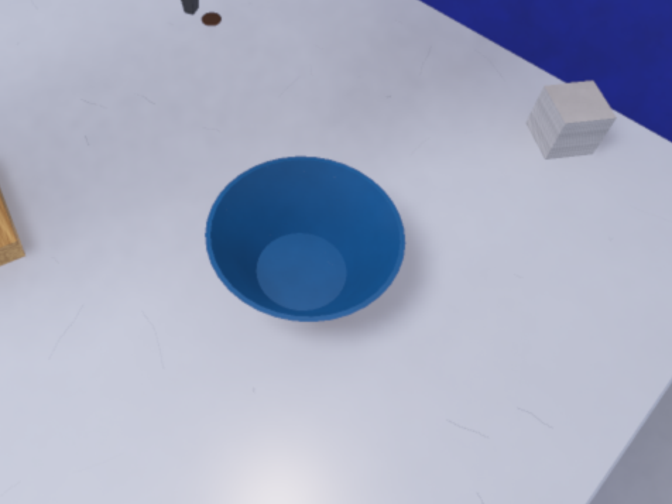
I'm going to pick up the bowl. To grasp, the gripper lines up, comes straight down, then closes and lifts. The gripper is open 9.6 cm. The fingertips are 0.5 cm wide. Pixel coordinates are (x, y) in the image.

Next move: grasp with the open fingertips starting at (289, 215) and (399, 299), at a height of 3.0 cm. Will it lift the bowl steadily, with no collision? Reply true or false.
false
